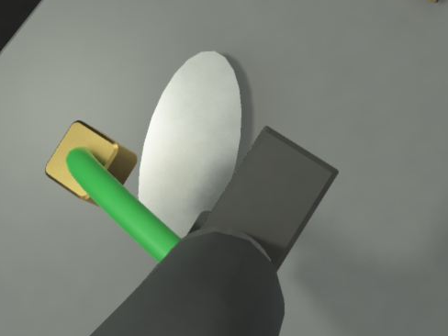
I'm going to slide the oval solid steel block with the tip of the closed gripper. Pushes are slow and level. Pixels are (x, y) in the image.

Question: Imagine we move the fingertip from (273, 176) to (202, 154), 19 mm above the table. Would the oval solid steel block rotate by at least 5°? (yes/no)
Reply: no
